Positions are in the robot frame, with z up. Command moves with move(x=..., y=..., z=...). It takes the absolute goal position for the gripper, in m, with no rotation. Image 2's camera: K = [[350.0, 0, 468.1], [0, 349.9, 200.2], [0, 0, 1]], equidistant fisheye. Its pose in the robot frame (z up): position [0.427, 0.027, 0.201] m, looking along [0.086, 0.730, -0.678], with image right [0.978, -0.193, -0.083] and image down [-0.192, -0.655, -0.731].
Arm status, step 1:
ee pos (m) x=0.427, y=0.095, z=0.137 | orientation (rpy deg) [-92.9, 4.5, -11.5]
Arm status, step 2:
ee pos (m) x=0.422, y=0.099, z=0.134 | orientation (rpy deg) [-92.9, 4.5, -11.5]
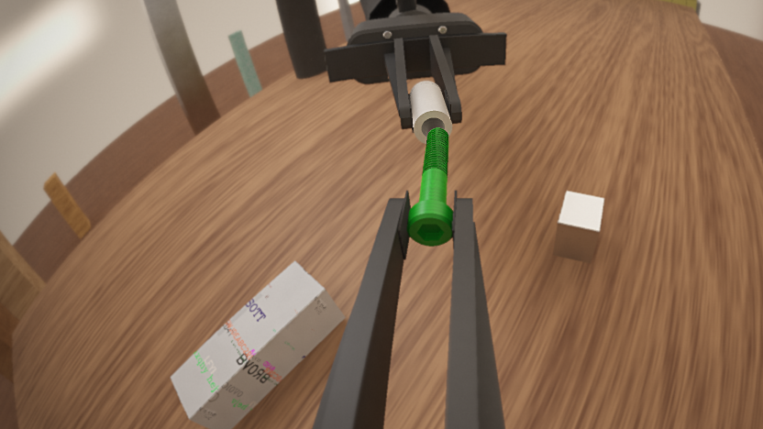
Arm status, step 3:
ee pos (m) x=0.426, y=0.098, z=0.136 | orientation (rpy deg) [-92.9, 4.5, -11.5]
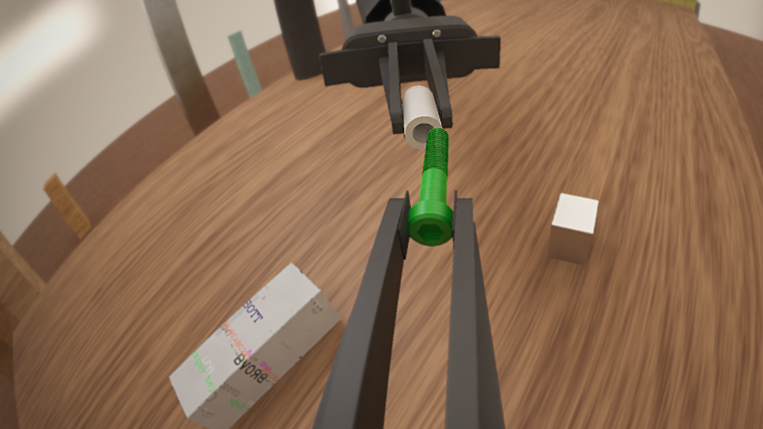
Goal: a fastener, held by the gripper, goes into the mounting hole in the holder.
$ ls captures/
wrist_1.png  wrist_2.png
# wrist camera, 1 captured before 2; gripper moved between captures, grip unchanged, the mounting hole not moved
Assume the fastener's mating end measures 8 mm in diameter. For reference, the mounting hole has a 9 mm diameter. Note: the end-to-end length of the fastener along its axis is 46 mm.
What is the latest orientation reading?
[-92.9, 4.5, -11.5]

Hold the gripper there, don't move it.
move(x=0.426, y=0.098, z=0.136)
